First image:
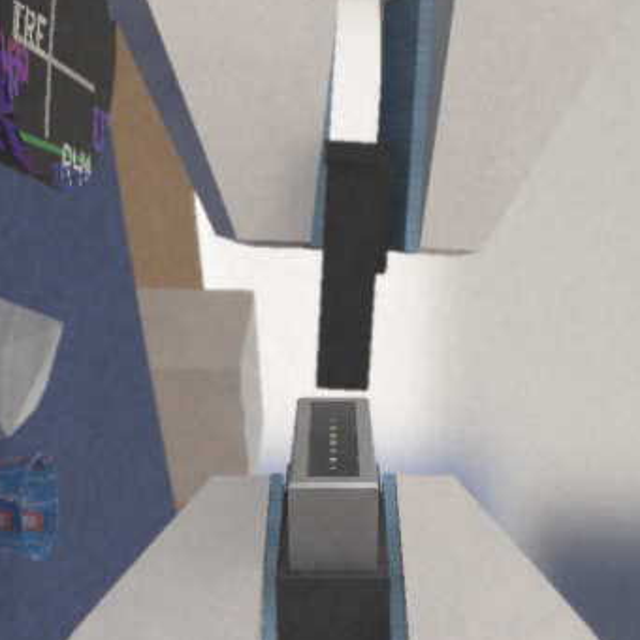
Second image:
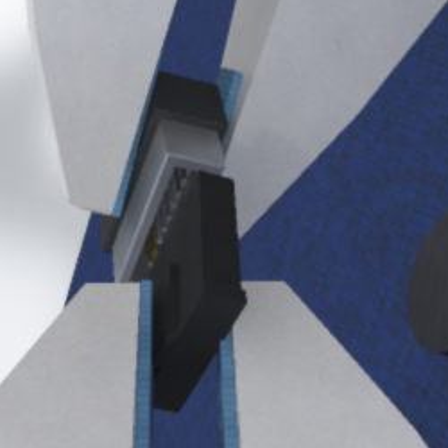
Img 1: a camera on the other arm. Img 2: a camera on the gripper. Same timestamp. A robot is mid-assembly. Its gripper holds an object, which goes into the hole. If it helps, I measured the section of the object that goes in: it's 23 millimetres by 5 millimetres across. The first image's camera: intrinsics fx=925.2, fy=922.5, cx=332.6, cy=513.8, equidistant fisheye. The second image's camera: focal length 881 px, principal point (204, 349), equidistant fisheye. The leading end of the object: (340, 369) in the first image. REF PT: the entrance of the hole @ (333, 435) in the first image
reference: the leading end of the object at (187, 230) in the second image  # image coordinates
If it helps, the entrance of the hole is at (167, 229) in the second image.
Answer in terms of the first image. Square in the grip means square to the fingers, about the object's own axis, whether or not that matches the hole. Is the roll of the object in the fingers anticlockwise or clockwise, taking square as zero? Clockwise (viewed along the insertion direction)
Clockwise

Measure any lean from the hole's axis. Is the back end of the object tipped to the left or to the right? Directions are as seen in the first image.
right

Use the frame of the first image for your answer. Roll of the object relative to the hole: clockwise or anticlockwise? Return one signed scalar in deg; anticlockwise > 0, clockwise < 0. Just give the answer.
0

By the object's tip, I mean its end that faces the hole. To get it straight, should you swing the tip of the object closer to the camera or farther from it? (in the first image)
farther

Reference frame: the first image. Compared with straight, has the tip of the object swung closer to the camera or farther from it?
closer

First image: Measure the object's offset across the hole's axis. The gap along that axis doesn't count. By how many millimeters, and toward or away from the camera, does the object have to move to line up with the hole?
8 mm away from the camera.

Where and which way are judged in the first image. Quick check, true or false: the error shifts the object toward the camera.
True
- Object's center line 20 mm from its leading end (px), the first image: (351, 177)
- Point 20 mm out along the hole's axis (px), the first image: (333, 267)
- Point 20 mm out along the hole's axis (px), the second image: (180, 317)
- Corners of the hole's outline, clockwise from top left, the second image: (174, 166), (210, 174), (161, 286), (129, 280)
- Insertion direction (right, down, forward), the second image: [-0.12, -0.72, 0.69]
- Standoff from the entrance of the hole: 11 mm
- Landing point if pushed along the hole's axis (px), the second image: (180, 186)
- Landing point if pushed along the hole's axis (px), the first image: (340, 463)
